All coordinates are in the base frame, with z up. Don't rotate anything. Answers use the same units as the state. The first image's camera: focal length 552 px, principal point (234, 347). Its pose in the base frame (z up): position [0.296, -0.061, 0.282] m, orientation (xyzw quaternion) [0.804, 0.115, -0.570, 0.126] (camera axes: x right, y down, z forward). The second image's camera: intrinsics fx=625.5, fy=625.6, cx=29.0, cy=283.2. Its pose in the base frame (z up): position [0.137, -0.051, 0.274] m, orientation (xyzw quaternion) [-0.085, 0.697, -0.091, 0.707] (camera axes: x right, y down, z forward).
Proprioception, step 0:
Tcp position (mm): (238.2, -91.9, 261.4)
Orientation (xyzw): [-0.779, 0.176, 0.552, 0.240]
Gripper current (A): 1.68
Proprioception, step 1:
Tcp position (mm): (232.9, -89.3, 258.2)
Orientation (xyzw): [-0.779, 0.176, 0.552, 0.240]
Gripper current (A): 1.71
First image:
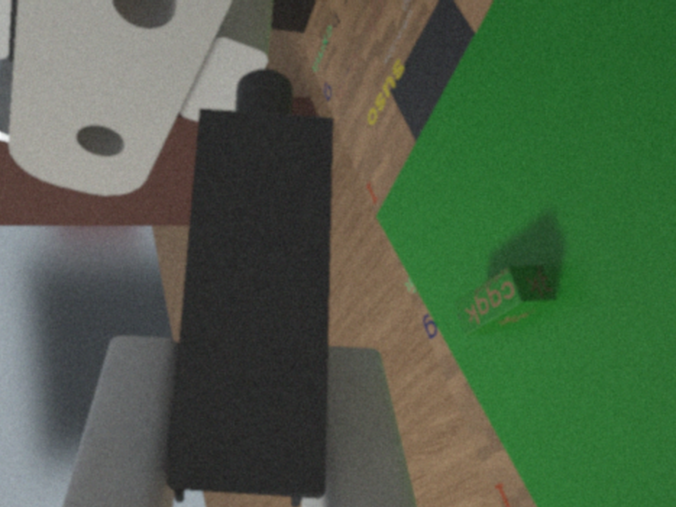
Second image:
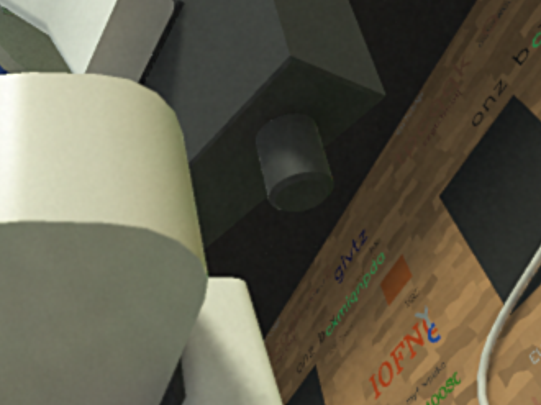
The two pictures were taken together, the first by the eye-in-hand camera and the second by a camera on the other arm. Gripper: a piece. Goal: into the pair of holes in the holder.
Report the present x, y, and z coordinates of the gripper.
(232.9, -89.3, 258.2)
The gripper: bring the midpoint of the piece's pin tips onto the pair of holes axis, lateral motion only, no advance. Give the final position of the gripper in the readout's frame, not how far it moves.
(231.0, -86.0, 278.1)
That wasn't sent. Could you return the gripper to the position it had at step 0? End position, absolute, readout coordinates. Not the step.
(238.2, -91.9, 261.4)
